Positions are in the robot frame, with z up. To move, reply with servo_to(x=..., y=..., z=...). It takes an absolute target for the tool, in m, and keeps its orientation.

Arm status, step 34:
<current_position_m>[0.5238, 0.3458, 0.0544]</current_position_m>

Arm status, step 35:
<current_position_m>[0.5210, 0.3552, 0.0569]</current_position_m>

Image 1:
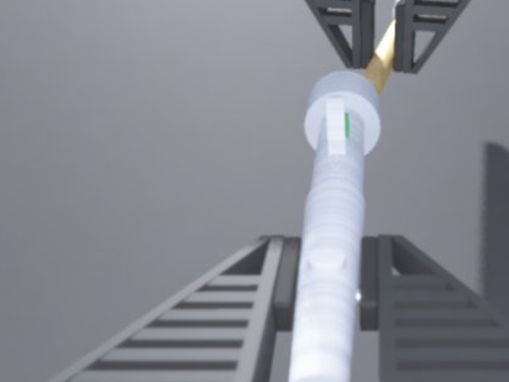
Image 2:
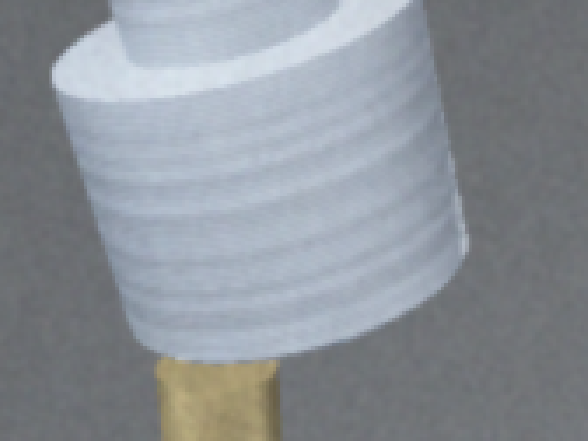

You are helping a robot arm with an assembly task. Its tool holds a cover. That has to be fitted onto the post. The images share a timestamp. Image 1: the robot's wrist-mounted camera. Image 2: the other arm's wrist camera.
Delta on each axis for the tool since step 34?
[-0.0028, 0.0094, 0.0025]
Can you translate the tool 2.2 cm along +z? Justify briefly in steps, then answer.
Now at [0.5210, 0.3552, 0.0569]
Move by [0.0000, 0.0000, 0.0220]
x: 0.5210 + 0.0000 = 0.5210
y: 0.3552 + 0.0000 = 0.3552
z: 0.0569 + 0.0220 = 0.0789
Final answer: servo_to(x=0.5210, y=0.3552, z=0.0789)
